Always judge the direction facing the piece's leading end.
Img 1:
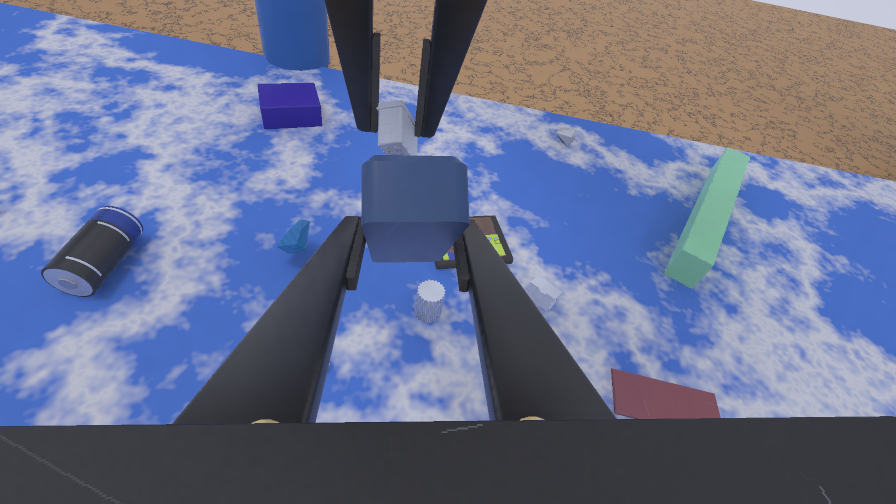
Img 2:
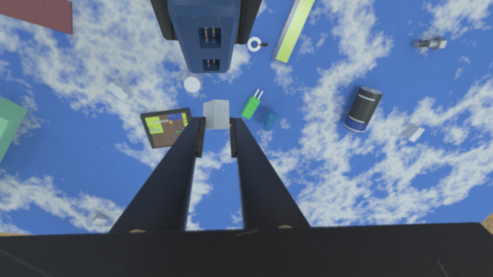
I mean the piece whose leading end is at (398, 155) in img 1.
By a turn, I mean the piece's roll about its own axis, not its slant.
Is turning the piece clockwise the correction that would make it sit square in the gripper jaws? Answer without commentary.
yes
